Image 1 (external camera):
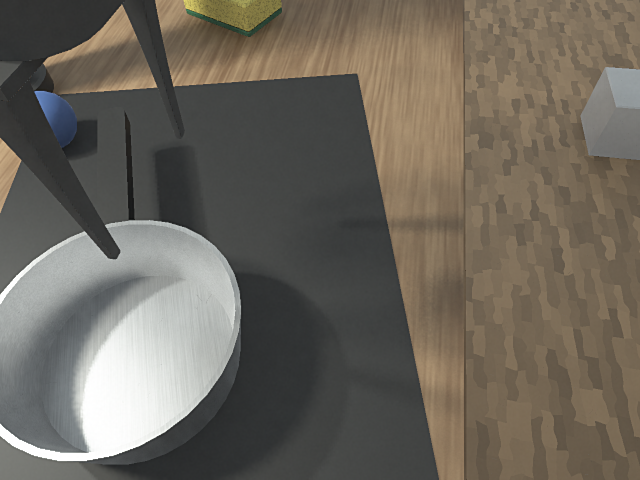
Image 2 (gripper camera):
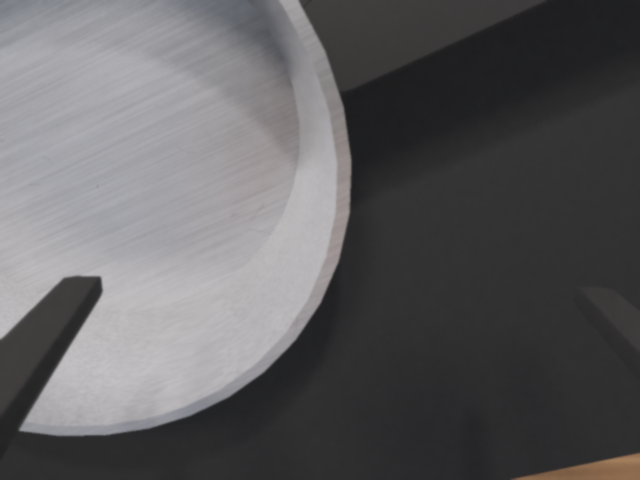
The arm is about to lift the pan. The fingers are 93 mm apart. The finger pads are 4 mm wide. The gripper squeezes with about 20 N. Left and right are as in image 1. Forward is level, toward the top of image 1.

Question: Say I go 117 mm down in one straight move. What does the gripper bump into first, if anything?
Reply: The pan
